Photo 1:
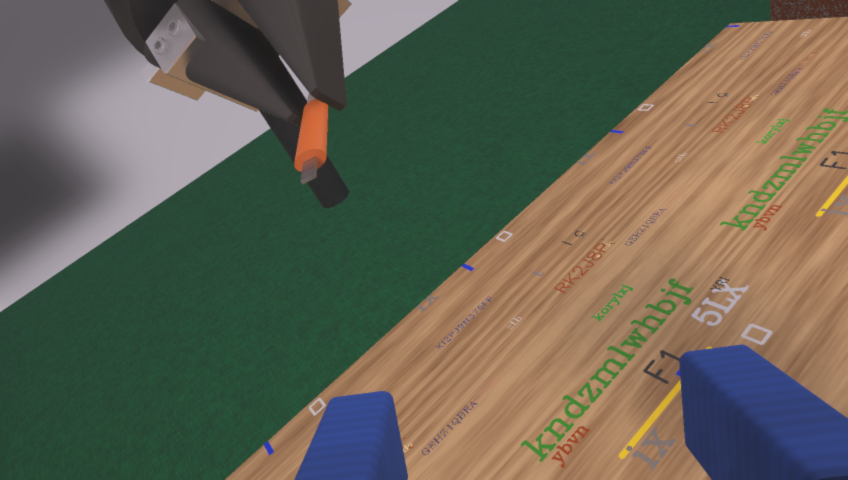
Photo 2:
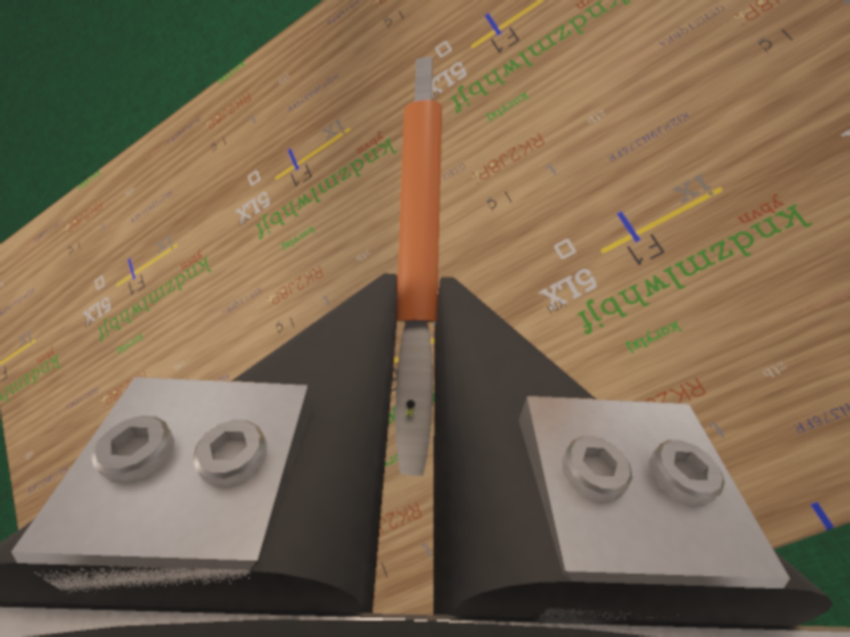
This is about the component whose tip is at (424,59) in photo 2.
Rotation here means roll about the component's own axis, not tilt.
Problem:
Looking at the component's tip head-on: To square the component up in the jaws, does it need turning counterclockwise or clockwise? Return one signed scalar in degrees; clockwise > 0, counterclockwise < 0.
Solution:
-19
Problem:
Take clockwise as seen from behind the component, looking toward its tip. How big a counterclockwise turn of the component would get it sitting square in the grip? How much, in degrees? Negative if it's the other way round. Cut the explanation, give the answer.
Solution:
-19
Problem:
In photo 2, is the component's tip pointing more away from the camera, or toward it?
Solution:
Away
